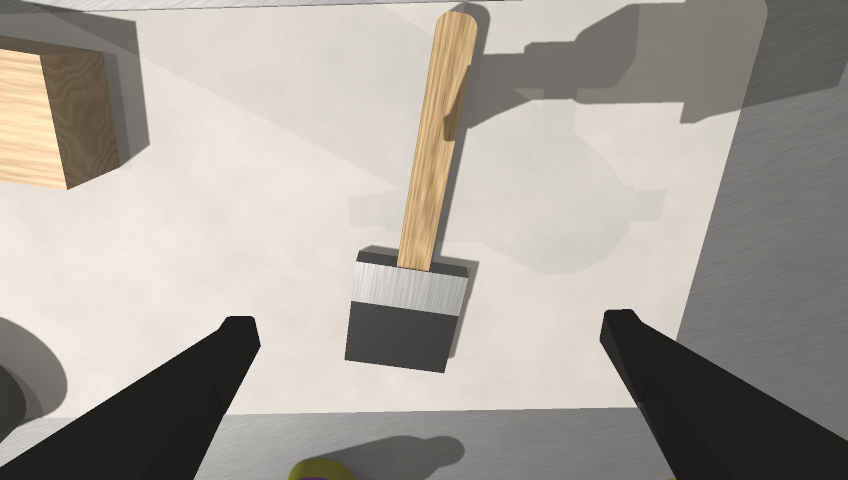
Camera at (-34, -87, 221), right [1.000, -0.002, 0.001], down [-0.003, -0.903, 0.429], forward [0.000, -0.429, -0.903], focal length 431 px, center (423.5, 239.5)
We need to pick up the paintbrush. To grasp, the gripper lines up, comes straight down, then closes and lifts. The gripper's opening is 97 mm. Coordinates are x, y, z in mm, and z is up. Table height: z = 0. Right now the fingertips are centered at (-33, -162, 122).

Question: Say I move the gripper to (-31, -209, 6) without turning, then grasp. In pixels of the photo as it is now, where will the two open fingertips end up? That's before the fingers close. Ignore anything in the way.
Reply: (345, 273) and (515, 270)

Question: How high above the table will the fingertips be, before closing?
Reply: 6 mm

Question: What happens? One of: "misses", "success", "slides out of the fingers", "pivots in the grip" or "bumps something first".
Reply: success

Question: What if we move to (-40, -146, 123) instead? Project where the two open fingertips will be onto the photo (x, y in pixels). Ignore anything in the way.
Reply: (219, 287) and (584, 280)

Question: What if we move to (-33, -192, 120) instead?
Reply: (276, 404) and (582, 399)

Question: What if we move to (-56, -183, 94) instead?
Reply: (233, 331) and (499, 327)

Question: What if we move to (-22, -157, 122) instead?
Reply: (293, 317) and (642, 311)

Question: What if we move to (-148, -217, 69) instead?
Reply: (64, 357) and (279, 353)

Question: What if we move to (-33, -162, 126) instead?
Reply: (253, 341) and (606, 335)

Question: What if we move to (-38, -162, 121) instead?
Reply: (241, 330) and (582, 324)

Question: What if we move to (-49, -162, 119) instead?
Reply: (208, 325) and (543, 319)
